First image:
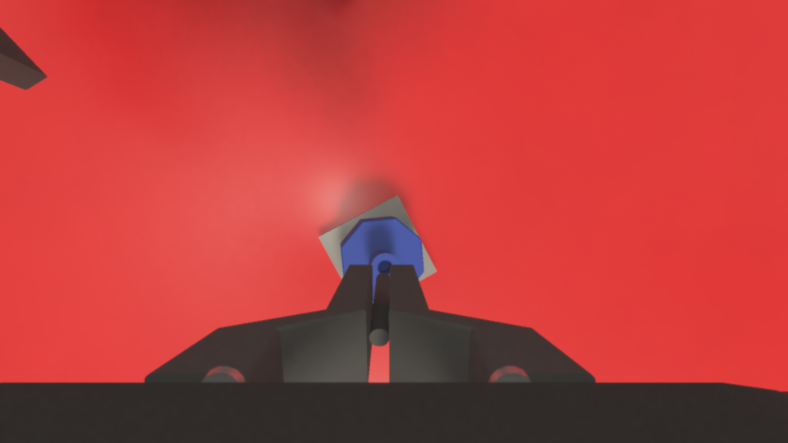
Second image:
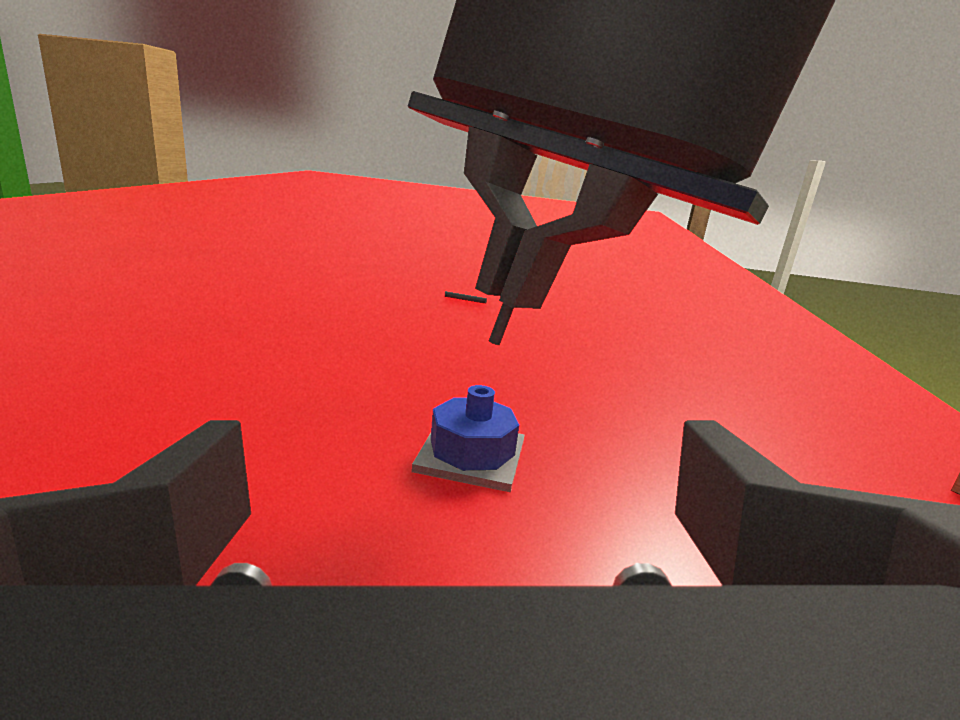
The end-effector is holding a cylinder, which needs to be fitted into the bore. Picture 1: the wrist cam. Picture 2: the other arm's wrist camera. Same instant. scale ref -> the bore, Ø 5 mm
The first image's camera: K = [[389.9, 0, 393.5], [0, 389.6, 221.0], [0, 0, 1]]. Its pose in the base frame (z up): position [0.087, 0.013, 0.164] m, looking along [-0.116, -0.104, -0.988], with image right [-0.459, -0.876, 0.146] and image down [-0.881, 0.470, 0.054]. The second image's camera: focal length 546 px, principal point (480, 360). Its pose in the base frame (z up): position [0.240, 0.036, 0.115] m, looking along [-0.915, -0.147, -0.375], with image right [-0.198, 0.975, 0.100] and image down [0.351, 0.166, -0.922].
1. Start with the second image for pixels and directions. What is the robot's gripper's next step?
Tilt the cylinder's back end 14° left and 5° closer to the camera, pivoting on its tip. Move the cylinder 2.6 mm left and 1.7 mm farther from the camera. Then push it straight in.
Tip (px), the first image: (383, 279)
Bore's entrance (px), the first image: (385, 267)
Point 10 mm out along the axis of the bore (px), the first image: (389, 272)
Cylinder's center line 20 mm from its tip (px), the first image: (381, 310)
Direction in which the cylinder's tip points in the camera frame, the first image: [0.00, -0.25, 0.97]
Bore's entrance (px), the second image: (481, 390)
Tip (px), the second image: (494, 342)
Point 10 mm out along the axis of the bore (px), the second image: (484, 366)
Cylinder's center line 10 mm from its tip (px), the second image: (503, 316)
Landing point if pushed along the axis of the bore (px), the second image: (488, 393)
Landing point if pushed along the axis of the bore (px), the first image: (376, 268)
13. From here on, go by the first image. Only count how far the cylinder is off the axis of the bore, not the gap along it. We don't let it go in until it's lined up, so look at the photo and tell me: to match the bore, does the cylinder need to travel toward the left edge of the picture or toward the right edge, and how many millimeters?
Toward the right edge, 3.1 mm
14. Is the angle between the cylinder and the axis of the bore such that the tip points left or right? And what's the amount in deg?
8° right
